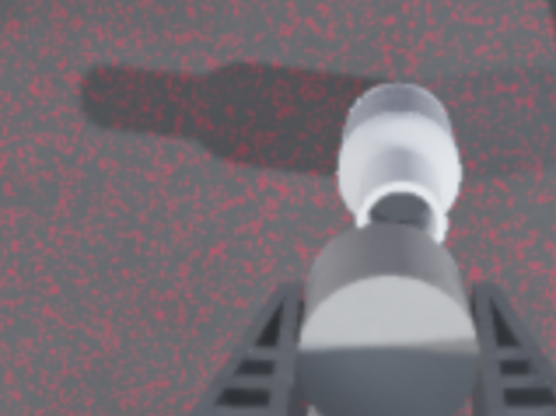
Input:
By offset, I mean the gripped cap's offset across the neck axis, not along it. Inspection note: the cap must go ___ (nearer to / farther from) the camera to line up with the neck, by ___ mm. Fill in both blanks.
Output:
Farther from, 3.4 mm
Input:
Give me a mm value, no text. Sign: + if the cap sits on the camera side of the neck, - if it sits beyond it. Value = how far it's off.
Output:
3.4
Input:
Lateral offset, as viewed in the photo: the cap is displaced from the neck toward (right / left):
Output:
Left
